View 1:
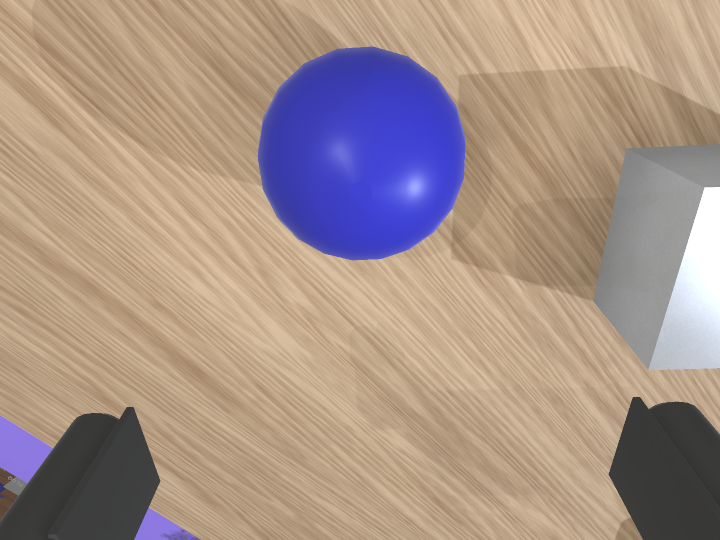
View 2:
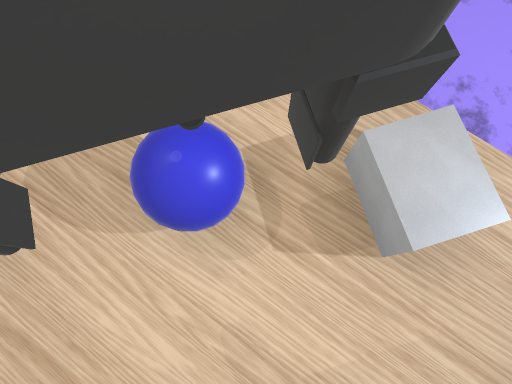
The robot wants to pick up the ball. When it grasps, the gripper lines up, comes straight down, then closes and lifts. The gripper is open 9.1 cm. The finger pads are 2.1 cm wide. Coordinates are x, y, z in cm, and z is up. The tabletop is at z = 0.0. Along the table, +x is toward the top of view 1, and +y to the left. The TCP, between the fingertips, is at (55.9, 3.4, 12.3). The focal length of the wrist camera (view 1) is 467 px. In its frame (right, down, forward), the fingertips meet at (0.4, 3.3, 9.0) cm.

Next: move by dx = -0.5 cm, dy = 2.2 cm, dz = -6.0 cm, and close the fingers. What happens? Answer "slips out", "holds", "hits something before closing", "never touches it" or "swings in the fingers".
never touches it

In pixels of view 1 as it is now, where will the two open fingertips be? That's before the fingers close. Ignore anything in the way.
(160, 302) and (450, 294)

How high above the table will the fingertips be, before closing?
6.3 cm

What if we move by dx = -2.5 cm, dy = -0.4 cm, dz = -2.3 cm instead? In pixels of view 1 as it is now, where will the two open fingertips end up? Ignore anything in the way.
(218, 442) and (566, 436)

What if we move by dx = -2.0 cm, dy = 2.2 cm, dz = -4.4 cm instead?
(151, 372) and (455, 366)
